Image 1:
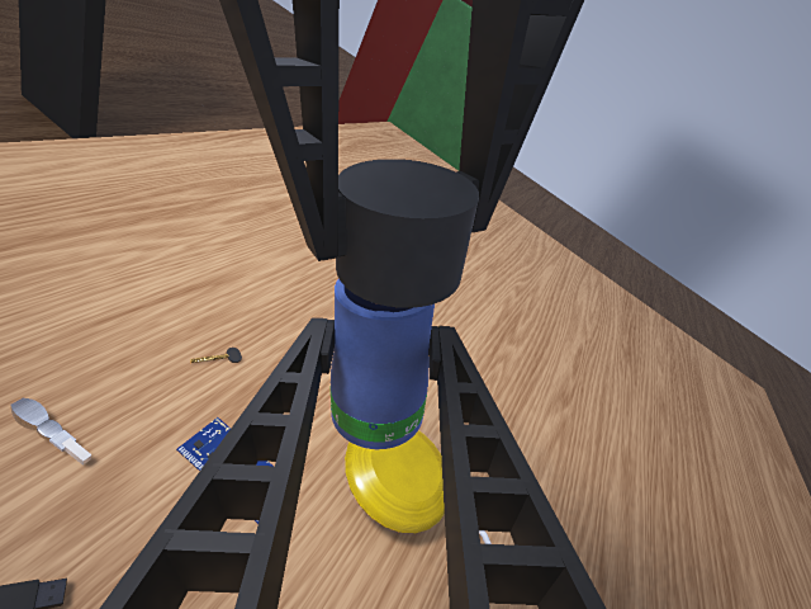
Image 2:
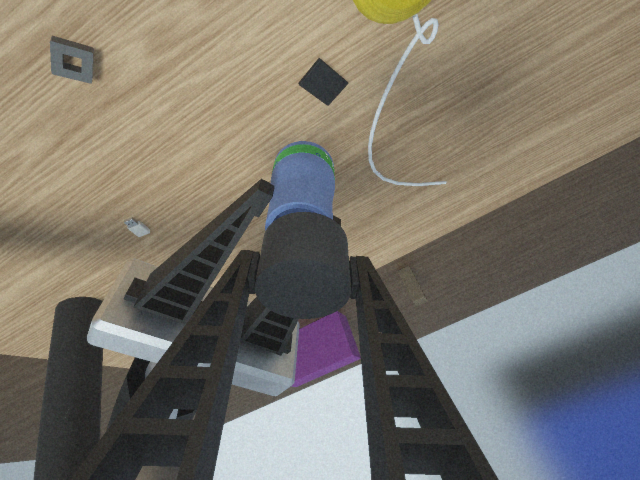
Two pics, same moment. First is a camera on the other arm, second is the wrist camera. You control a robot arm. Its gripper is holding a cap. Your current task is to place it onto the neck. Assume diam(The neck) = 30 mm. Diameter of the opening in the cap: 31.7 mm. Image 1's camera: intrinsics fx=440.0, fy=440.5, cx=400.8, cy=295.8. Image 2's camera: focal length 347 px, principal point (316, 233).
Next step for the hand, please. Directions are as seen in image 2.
Swing the cap's back end 3° closer to the camera, pivoting on its leading end. Move the cap 3.1 mm left and 1.5 mm closer to the camera. Then push it straight on.
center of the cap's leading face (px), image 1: (398, 269)
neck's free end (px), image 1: (385, 287)
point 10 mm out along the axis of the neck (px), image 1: (387, 257)
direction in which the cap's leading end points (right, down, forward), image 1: [-0.10, 0.79, 0.60]
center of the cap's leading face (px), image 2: (305, 243)
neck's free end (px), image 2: (299, 230)
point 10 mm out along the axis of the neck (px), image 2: (298, 246)
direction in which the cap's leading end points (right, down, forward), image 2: [0.01, -0.68, 0.73]
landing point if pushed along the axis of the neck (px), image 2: (306, 233)
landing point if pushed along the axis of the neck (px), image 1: (397, 288)
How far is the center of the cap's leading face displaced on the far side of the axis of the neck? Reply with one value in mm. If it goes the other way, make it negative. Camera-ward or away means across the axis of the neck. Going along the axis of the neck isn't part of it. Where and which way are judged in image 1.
0.1
